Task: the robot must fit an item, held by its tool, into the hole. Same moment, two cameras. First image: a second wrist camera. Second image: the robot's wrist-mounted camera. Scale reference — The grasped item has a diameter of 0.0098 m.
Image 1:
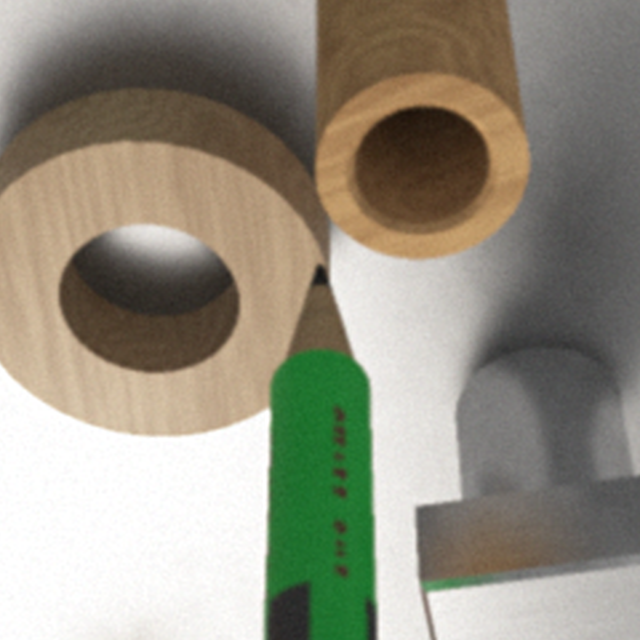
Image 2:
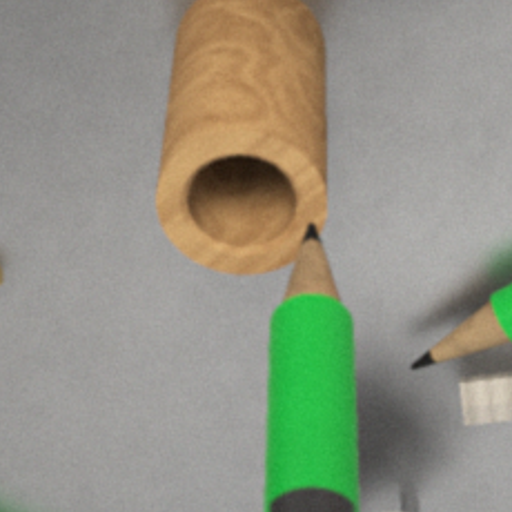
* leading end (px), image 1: x=320, y=267
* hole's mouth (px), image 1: x=422, y=170
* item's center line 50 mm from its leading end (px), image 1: x=320, y=623
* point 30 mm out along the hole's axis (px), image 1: x=434, y=346
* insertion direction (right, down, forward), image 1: [0.00, -0.74, 0.67]
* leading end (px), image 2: x=311, y=225
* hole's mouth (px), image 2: x=241, y=206
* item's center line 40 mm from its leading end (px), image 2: x=311, y=452
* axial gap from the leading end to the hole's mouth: 13 mm
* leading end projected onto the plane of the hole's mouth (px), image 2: x=311, y=164
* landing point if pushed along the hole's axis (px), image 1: x=320, y=195

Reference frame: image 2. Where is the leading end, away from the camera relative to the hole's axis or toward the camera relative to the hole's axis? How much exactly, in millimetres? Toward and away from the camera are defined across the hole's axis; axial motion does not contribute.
toward, 7 mm
